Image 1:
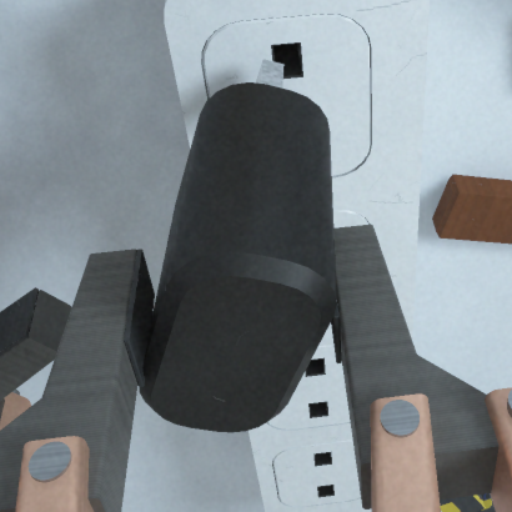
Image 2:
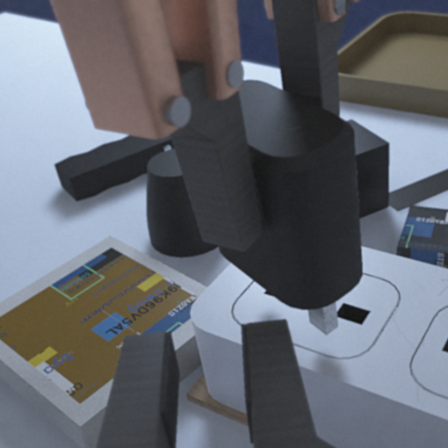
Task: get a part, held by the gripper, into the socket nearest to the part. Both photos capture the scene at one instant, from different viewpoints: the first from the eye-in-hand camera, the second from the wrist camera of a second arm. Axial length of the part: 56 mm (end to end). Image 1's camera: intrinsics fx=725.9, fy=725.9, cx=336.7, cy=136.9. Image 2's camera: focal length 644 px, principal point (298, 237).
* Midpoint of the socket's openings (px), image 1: (291, 106)
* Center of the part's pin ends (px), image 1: (254, 117)
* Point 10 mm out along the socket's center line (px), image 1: (294, 136)
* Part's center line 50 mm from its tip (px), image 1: (234, 325)
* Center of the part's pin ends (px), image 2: (295, 303)
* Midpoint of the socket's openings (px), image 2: (315, 302)
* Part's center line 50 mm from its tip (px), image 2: (269, 140)
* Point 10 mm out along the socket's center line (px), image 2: (313, 273)
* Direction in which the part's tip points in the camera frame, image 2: [0.11, 0.76, 0.64]
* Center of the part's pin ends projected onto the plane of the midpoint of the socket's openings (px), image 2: (297, 317)
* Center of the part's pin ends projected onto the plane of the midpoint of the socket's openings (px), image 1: (253, 103)
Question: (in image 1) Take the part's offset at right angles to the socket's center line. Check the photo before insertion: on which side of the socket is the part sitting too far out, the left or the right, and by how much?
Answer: The left, 7.6 mm
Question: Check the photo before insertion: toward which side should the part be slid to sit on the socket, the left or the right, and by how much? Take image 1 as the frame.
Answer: The right, 7.6 mm
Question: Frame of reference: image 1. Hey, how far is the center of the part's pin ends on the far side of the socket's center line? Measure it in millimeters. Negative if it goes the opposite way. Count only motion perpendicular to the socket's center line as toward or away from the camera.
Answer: -1.5
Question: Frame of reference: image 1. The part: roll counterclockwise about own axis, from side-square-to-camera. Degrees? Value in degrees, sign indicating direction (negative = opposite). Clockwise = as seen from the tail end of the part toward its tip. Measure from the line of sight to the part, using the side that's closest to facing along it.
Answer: -10
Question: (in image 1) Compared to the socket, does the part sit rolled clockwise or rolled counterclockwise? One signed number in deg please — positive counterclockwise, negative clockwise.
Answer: -21
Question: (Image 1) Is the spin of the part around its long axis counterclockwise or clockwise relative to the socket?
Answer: Clockwise
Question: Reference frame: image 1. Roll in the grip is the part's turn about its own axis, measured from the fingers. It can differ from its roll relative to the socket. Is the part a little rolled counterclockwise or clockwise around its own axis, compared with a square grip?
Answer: Clockwise
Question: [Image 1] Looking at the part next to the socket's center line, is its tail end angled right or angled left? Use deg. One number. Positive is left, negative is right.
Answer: 5
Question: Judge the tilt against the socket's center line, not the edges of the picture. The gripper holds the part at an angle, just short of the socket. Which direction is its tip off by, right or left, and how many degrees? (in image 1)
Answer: Right, 5 degrees
